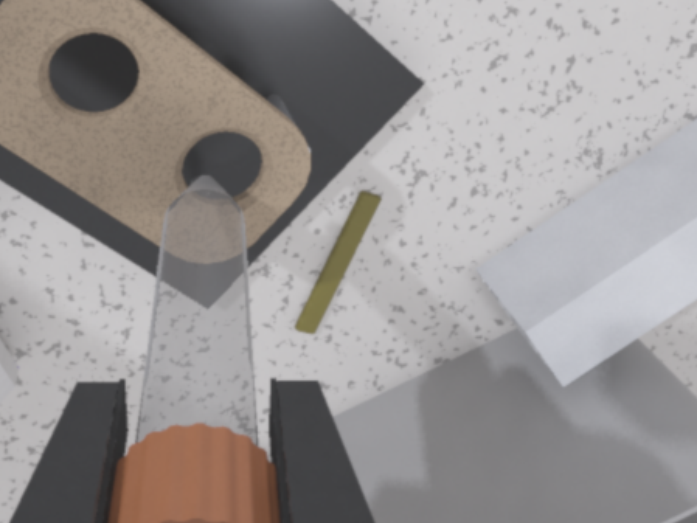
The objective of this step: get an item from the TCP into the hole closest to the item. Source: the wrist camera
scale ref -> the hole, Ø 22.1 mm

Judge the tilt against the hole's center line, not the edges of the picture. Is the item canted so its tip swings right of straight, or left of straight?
Right
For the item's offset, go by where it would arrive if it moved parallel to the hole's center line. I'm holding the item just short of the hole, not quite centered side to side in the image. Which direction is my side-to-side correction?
Rightward.
